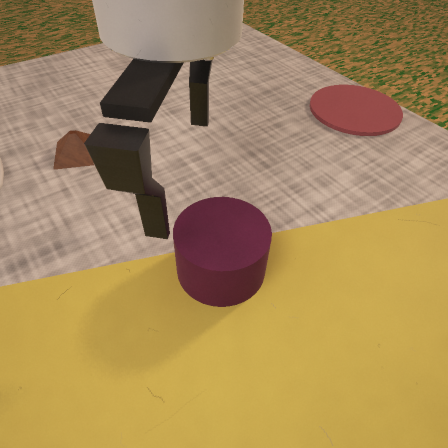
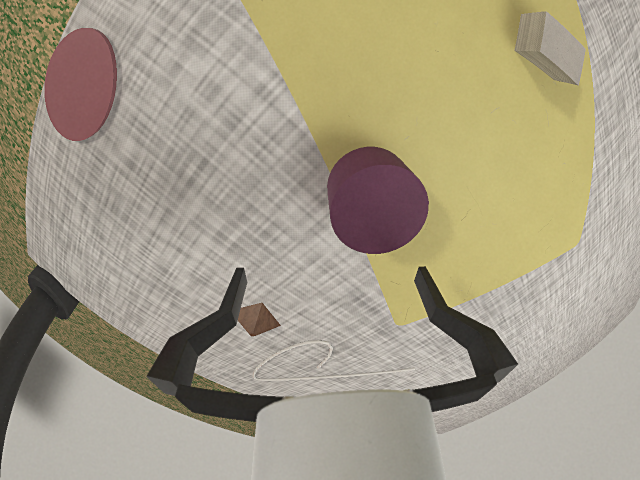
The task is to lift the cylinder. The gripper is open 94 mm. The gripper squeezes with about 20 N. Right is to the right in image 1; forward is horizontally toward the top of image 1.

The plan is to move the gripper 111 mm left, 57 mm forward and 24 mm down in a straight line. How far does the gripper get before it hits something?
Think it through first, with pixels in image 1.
Path of the gripper's tip: [181, 170] to [34, 142]
Height above the table: 53 mm to 28 mm
Nothing is in the way.
Answer: All the way
